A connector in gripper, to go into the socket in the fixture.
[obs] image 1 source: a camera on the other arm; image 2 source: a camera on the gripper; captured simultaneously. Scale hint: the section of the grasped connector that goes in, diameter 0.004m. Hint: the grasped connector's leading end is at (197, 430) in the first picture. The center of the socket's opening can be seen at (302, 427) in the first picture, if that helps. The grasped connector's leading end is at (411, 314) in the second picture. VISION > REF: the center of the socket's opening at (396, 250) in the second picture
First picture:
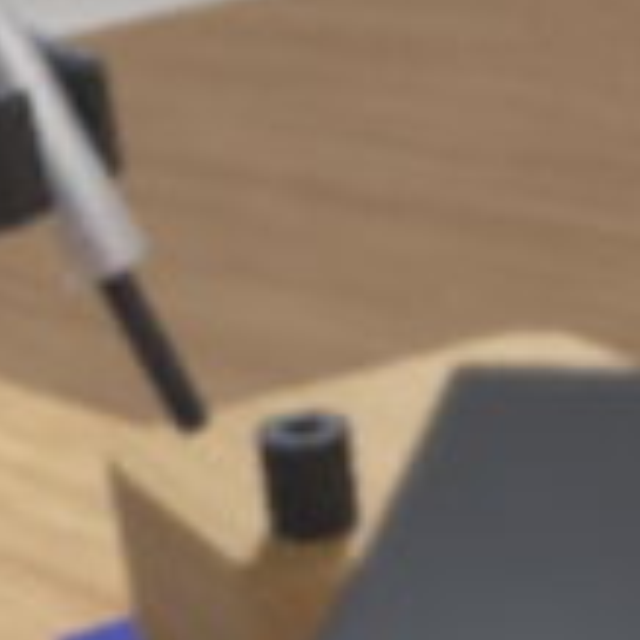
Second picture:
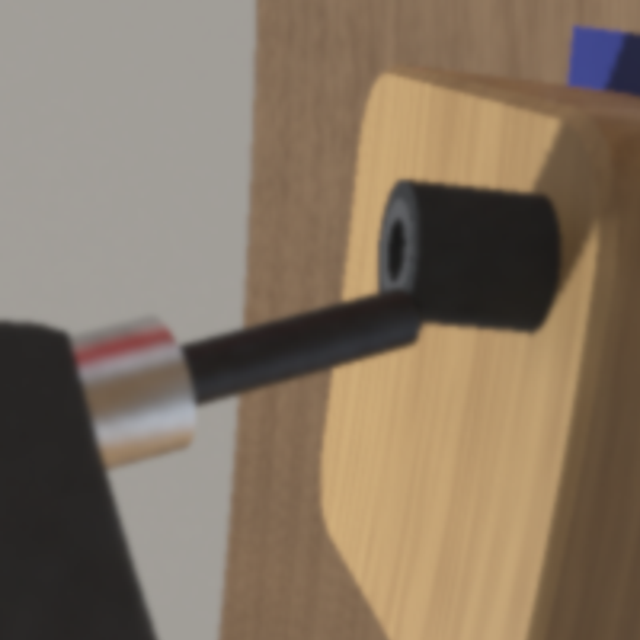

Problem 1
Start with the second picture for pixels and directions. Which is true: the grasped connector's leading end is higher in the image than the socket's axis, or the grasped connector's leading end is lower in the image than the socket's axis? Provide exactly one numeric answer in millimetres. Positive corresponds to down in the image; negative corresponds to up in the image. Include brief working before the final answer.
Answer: Leading end at (411, 314), socket at (396, 250)
Gap along the axis ≈ 1.7 mm
Pushed straight in, it lands at (435, 316)
Its miss has a component of 62.9 px down in the image
Scale that way ≈ 14.44 px/mm
Offset = 62.9 / 14.44 = 4.4 mm
Answer: +4.4

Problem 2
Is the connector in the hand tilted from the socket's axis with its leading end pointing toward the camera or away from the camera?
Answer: away

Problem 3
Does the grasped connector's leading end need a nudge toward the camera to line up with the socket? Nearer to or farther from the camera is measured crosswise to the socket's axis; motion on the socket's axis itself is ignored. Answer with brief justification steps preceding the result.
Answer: The second picture: leading end at (411, 314), socket at (396, 250)
The first picture: leading end at (197, 430), socket at (302, 427)
Let g be the gap along the axis, d the offset away from the second picture's camera, and s the offset downward in the second picture
s ≈ 4.4 mm
In the second picture it looks -1.3 mm out along the axis: 0.96 g + 0.28 d - 0.01 s = -1.3
In the first picture it looks -11.0 mm across the axis (right is positive): 0.83 d - 0.56 s = -11.0
Solving: g = 1.7 mm, d = -10.3 mm
Answer: no

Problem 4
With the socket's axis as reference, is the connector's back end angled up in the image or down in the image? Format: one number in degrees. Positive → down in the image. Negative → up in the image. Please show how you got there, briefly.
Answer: Leading end at (411, 314)
20 mm back along its center line: (136, 390)
If it were straight, that would be at (113, 291)
The difference has a component of 92.9 px down in the image
At about 15.94 px/mm, that's 92.9 / 15.94 = 5.8 mm
Its back end leans asin(5.8 / 20) = 17° that way, so its leading end points up in the image
Answer: +17
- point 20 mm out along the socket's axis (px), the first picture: (278, 236)
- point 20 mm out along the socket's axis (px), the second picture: (126, 227)
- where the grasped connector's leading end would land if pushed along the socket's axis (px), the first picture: (199, 446)

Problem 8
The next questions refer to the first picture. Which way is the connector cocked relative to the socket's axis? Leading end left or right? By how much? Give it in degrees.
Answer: right, 21 degrees

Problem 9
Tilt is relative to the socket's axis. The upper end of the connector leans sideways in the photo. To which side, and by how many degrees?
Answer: Left, 21°
